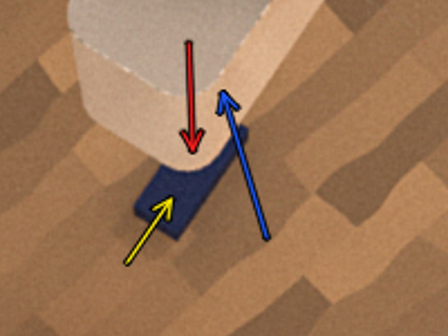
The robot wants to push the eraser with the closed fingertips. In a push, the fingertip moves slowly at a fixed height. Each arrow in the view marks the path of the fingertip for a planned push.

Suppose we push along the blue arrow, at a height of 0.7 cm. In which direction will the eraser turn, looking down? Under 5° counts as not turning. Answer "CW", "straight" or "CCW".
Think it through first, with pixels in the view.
The push goes from [266, 237] to [223, 93].
In the view, it goes mostly up.
The center of mass is at [191, 171].
The push's line passes right of the center of mass.
Pushing up, right of the center of mass, turns it counterclockwise.
Answer: CCW
